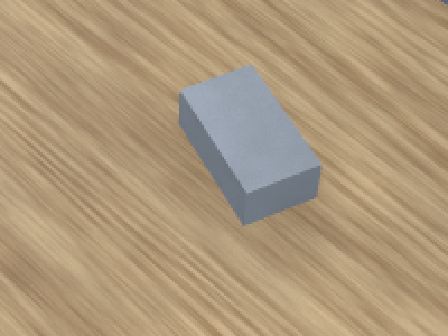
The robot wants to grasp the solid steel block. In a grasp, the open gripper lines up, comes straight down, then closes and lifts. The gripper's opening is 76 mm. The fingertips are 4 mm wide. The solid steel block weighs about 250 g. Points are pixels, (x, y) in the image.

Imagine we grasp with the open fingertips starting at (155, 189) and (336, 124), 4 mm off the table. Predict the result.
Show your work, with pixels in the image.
Way in: clear.
The fingers overlap it by 15 mm from their tips.
Width at the pads: 30 mm
Once gripped, the pads press on it head-on.
Weight: about 250 g
Center of mass: (247, 143), 2 mm horizontally from the middle of where it's gripped
The pads can hold that.
Answer: It's held firmly, and lifts cleanly.
